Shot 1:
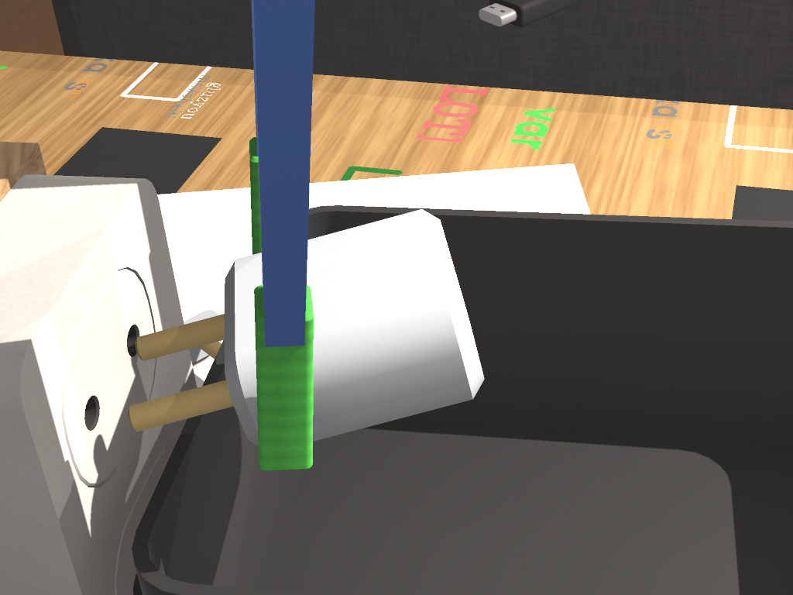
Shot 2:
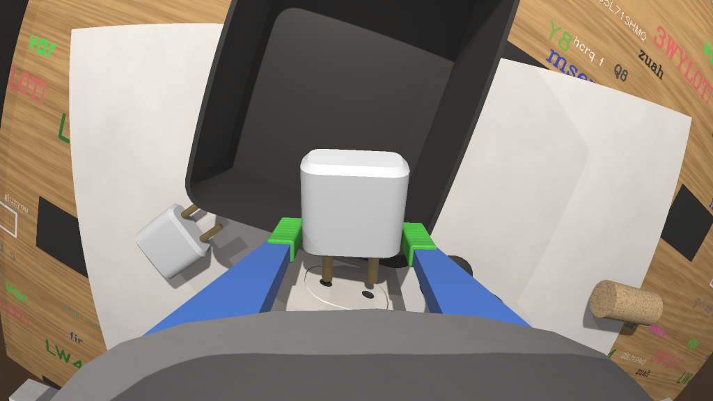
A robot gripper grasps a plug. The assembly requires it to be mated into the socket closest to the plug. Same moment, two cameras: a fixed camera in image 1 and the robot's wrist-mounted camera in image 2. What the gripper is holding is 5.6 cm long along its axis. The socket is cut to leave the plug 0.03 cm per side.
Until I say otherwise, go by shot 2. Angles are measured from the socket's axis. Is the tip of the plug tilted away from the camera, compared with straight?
Yes
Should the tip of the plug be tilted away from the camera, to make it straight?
No
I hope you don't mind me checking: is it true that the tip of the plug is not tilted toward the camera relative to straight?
Yes
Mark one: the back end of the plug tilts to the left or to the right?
left
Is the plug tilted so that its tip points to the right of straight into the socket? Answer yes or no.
yes
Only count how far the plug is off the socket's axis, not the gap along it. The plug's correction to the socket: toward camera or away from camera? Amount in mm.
Toward camera, 1.4 mm.
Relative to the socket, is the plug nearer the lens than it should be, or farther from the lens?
Farther
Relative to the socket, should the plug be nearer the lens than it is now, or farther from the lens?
Nearer
